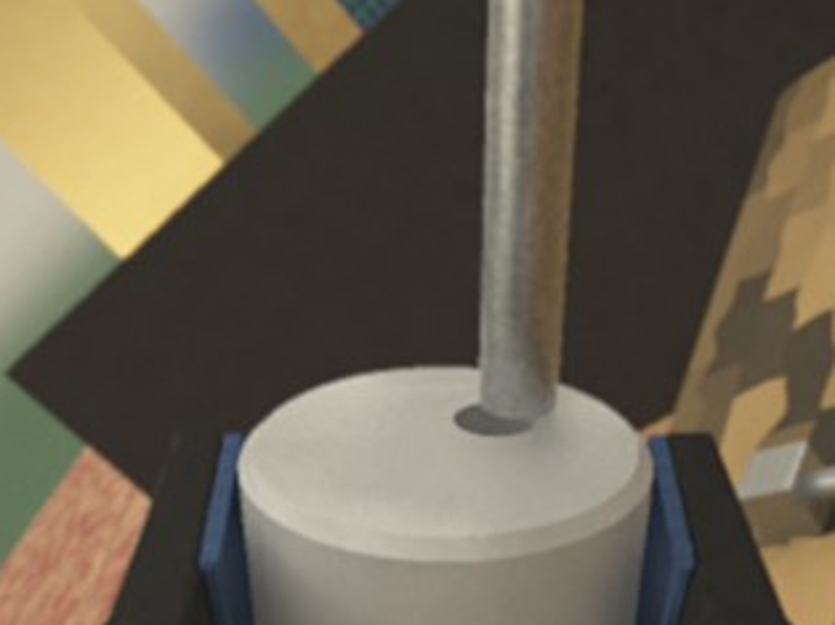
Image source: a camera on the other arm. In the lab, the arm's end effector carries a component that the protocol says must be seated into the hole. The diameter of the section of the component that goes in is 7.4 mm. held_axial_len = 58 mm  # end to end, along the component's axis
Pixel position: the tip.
(517, 403)
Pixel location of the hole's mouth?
(494, 419)
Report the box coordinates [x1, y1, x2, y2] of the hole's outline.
[453, 402, 535, 436]
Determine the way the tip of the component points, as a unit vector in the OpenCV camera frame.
[0.00, 0.86, 0.52]
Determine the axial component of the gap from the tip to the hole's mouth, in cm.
0.18 cm
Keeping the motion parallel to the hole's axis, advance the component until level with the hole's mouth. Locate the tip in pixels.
(517, 420)
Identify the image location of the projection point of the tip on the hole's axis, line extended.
(494, 401)
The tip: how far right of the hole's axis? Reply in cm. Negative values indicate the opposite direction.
+0.22
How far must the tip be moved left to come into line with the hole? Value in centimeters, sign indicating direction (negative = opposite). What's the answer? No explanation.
+0.22
